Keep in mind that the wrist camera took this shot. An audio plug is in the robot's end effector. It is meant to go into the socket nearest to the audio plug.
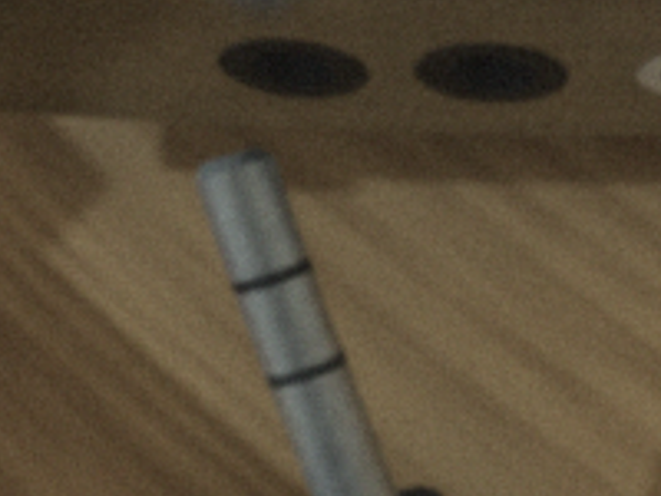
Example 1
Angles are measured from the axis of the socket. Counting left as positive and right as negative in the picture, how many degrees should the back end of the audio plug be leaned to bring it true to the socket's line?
25°
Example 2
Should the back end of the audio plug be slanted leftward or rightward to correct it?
It should be slanted leftward.
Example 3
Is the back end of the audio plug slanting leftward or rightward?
It slants rightward.
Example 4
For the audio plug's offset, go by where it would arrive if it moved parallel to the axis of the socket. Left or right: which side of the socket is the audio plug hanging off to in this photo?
left
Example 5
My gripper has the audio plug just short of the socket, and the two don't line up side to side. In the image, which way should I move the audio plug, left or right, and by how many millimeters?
Right, 4.1 mm
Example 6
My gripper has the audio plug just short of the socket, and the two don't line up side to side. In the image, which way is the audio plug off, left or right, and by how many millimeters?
Left, 4.1 mm
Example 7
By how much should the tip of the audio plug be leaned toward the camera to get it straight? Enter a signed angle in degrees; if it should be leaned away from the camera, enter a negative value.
-20°
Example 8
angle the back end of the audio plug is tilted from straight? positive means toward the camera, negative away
-20°
